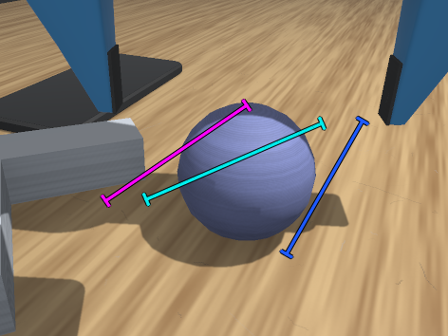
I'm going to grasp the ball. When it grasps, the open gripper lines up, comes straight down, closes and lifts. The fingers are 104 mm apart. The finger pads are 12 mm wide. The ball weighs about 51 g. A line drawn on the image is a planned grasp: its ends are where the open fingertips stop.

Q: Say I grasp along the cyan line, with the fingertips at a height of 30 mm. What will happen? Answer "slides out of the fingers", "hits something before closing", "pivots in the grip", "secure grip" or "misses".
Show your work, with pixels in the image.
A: Open fingertips: [146, 199] and [322, 123]
Way in: clear.
The fingers overlap it by 25 mm from their tips.
Width at the pads: 54 mm
Once gripped, the pads press on it about 10° from head-on.
Weight: about 51 g
Center of mass: [245, 171], 6 mm horizontally from the middle of where it's gripped
The pads can hold that.
Answer: secure grip
